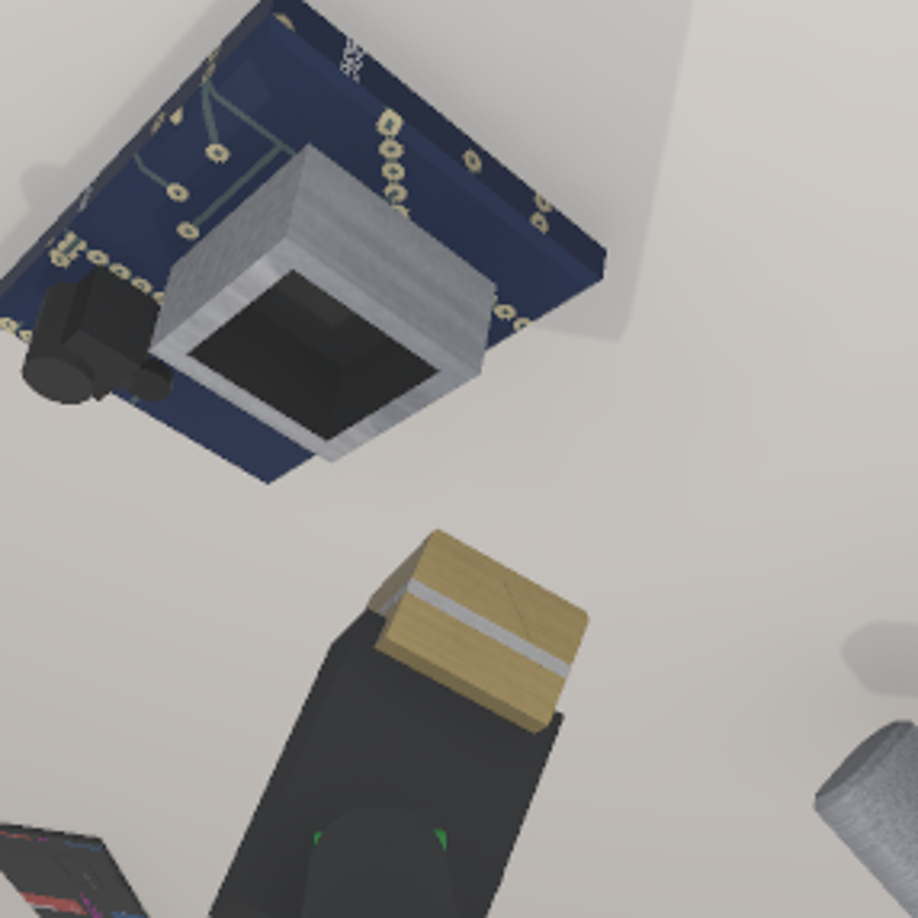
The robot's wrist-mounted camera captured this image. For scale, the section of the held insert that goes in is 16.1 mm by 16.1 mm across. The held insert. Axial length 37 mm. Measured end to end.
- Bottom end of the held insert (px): [478, 599]
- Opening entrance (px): [311, 362]
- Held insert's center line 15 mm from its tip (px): [420, 738]
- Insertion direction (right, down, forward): [0.18, -0.92, 0.35]
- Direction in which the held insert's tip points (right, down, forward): [0.38, -0.87, 0.31]
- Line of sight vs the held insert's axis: 62°
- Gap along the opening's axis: 13.5 mm
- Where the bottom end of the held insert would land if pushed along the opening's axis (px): [498, 477]
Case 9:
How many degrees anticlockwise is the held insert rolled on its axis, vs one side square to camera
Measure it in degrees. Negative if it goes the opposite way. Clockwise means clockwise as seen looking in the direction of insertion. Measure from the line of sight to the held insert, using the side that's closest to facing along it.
-14
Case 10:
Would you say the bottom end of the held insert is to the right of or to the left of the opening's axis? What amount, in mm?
Right, 18.9 mm
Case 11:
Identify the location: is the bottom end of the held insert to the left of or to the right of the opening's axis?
Right
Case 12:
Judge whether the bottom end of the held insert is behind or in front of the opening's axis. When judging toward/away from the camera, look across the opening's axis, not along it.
Behind
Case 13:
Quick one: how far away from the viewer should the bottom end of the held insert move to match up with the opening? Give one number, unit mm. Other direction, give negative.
-11.8
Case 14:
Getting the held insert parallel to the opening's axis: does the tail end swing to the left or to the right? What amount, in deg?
Right, 12°
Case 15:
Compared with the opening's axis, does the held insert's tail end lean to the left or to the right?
Left
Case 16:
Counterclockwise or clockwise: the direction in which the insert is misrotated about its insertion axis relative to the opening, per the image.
counterclockwise
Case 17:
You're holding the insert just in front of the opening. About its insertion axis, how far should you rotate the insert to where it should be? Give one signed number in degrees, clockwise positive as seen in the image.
+19°
